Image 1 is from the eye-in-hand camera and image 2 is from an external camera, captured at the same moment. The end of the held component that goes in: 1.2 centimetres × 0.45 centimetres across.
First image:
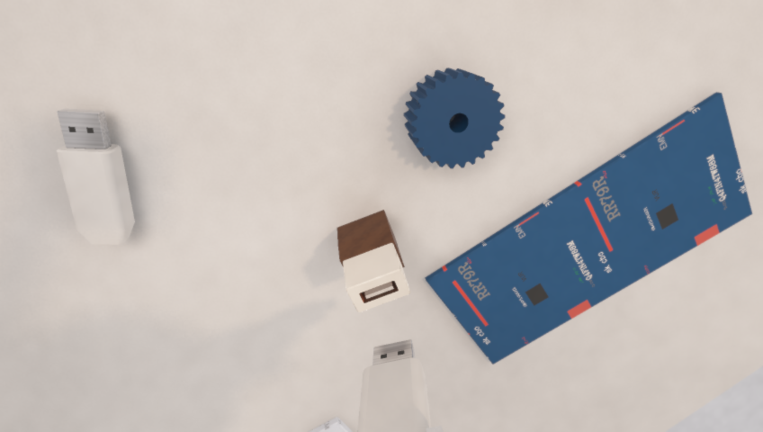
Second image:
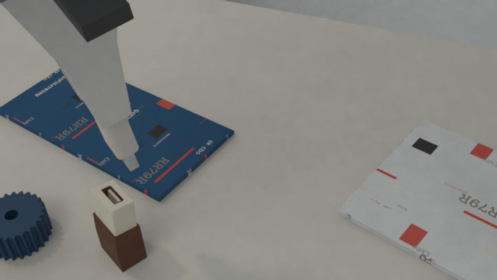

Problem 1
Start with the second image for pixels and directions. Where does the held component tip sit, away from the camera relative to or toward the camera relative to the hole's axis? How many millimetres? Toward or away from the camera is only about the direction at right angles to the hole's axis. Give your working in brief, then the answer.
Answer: The second image: tip at (129,160), hole at (112,194)
The first image: tip at (394,348), hole at (378,292)
Let g be the gap along the axis, d the offset away from the second image's camera, and s the offset to the right in the second image
s ≈ 9.4 mm
In the second image it looks 13.7 mm out along the axis: 0.74 g + 0.67 d - 0.01 s = 13.7
In the first image it looks 0.8 mm across the axis (right is positive): 0.96 d - 0.26 s = 0.8
Solving: g = 15.6 mm, d = 3.4 mm
=> away, 3.4 mm

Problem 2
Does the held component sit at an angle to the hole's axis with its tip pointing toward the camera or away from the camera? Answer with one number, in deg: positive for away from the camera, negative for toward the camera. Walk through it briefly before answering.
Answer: If it were straight, the held component would be seen about 50° from end-on
It's seen about 40° from end-on
Its tail end leans 50 - 40 = 10° toward the camera, so its tip points away from the camera
=> +10

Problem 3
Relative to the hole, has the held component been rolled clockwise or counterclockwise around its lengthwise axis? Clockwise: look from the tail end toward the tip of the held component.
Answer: clockwise

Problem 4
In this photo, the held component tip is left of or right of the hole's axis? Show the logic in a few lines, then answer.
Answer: Tip at (129,160), hole at (112,194)
Gap along the axis ≈ 15.6 mm
Pushed straight in, it lands at (132,186)
Its miss has a component of 21.0 px right
Scale that way ≈ 2.24 px/mm
Offset = 21.0 / 2.24 = 9.4 mm
=> right

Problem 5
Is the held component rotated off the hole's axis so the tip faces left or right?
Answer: right
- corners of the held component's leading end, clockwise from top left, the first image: (373,346), (411,338), (414,350), (377,358)
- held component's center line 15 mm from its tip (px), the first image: (394,383)
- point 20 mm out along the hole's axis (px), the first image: (389,337)
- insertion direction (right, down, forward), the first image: [-0.15, -0.50, 0.85]
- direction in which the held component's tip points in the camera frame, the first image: [0.02, -0.32, 0.95]
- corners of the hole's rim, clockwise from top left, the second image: (100,189), (110,185), (124,200), (114,204)
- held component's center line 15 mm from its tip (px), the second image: (120,140)
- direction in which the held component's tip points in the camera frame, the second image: [0.11, 0.62, 0.77]
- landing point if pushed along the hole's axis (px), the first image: (385,313)

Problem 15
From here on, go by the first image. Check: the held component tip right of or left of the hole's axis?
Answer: right

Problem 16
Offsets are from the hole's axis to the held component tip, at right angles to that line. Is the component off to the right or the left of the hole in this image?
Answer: The right
